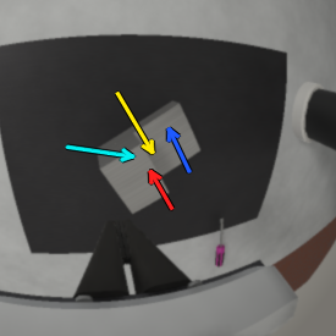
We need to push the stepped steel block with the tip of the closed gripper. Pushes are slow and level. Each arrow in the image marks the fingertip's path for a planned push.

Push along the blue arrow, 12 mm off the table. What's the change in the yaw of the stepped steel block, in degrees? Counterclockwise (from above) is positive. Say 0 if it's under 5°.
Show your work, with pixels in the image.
The push goes from (189, 171) to (169, 129).
In the image, it goes mostly up.
The center of mass is at (143, 159).
The push's line passes right of the center of mass.
Pushing up, right of the center of mass, turns it counterclockwise.
Answer: 39
